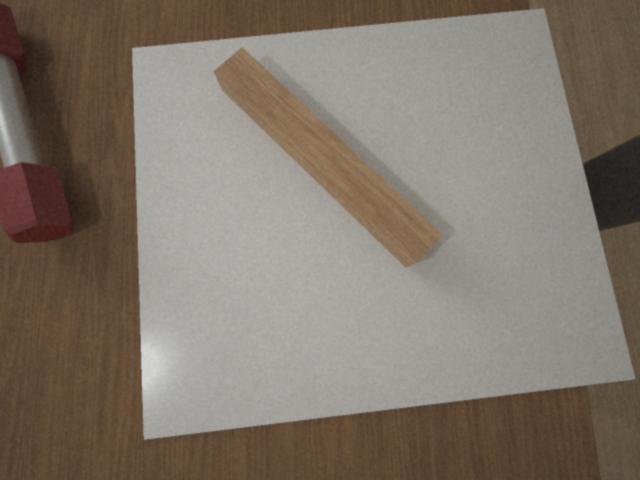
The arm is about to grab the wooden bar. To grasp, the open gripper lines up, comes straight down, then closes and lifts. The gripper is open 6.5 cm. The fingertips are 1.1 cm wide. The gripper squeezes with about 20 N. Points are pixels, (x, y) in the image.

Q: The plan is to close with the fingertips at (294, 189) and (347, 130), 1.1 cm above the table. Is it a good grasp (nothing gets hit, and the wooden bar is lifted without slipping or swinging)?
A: Yes.
